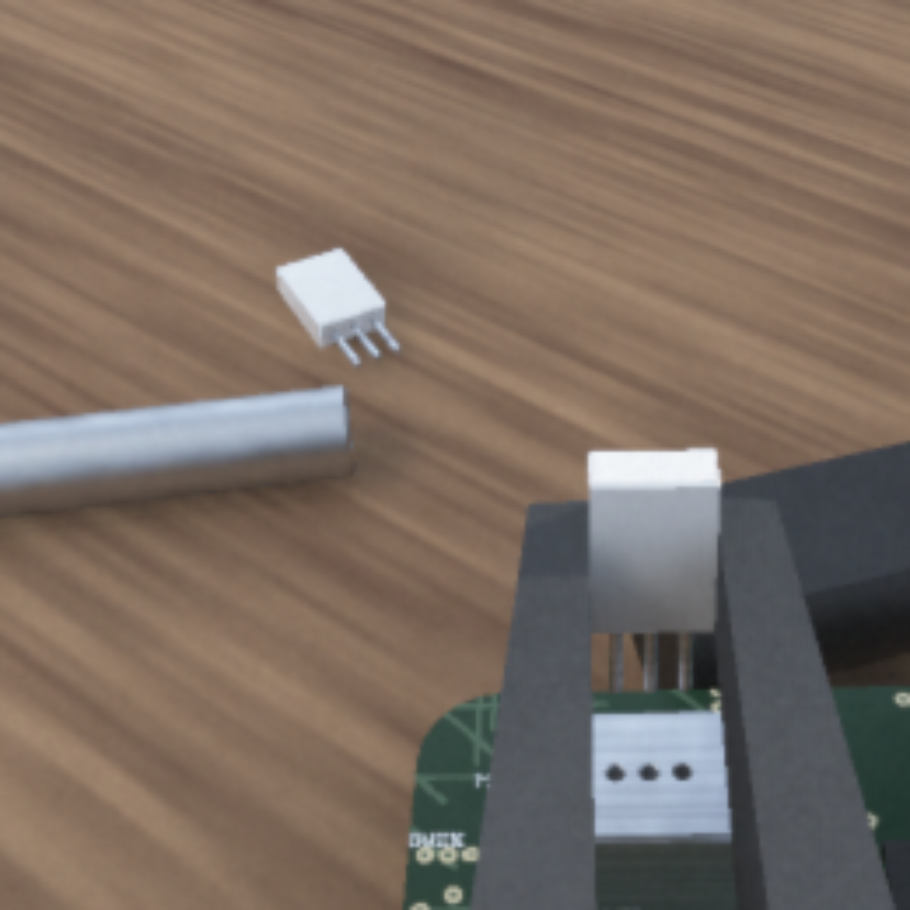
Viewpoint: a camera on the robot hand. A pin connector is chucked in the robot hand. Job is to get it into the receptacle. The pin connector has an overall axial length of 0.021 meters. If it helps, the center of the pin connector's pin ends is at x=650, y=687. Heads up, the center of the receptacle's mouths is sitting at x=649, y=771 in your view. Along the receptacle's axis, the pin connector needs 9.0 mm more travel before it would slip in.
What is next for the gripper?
It's lined up and straight, so guide it straight in.
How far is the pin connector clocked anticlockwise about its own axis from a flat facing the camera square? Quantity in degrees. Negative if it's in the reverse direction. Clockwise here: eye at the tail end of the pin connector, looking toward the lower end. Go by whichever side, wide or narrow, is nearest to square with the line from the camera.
3
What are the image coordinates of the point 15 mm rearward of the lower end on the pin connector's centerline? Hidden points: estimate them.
x=652, y=533
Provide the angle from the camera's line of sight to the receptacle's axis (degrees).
39
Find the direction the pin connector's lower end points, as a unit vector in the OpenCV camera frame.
[0.00, 0.87, 0.50]
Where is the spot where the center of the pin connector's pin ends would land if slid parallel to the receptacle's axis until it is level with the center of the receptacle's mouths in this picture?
x=648, y=770
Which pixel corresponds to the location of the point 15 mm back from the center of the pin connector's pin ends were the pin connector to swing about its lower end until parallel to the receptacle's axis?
x=653, y=533
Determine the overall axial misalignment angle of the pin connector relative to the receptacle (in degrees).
0
